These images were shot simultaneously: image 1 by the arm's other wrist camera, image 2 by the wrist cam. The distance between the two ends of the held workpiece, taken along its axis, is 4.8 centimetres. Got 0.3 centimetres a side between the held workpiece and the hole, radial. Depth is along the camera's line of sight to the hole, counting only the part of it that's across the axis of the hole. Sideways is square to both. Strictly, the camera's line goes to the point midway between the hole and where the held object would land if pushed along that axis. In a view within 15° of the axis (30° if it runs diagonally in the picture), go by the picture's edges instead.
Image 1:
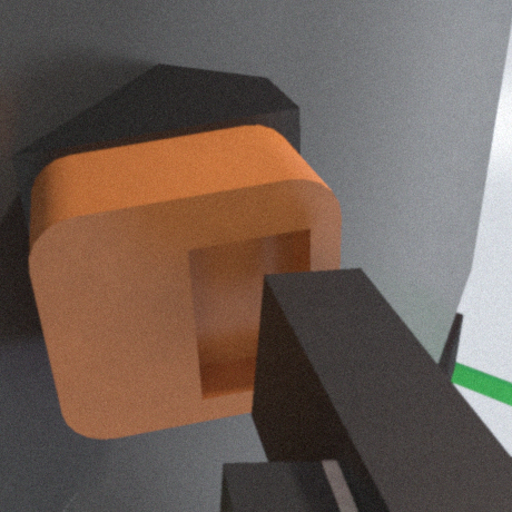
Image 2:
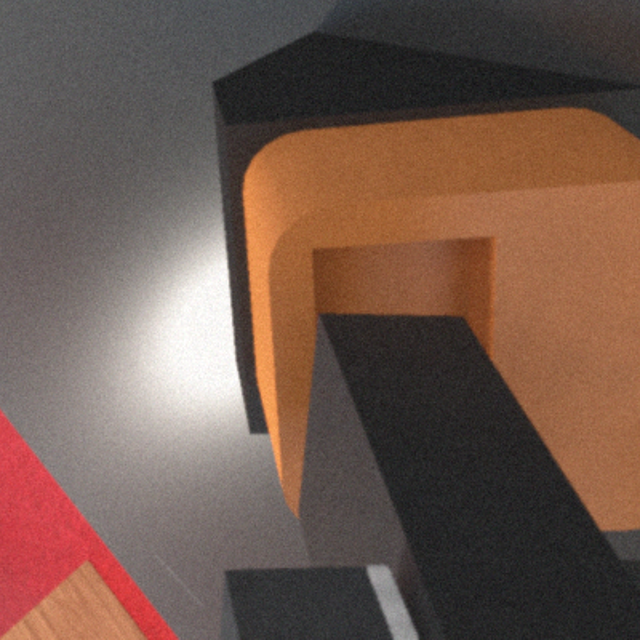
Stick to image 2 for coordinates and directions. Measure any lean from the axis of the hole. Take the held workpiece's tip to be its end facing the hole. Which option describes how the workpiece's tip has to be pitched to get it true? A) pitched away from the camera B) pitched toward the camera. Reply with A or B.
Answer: A
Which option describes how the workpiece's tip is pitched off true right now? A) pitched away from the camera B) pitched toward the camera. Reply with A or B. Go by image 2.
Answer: B
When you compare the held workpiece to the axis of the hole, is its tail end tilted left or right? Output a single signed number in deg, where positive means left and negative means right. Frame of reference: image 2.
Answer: -1
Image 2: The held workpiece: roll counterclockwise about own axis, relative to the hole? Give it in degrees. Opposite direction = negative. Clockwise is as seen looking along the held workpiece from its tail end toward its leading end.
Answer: -7
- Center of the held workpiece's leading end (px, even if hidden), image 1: (301, 341)
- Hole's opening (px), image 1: (253, 319)
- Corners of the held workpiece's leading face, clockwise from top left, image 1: (266, 275), (352, 269), (331, 400), (254, 407)
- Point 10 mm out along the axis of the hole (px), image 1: (272, 361)
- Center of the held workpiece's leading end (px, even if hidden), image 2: (373, 414)
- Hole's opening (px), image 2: (404, 365)
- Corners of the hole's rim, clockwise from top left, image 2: (311, 249), (496, 236), (490, 472), (322, 479)
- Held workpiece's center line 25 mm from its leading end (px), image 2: (454, 611)
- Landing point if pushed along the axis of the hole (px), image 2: (356, 372)
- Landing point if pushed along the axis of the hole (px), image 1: (284, 310)
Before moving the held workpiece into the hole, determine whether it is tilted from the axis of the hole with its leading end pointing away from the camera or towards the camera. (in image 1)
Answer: Away
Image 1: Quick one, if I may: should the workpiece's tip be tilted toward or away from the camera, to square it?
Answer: Toward
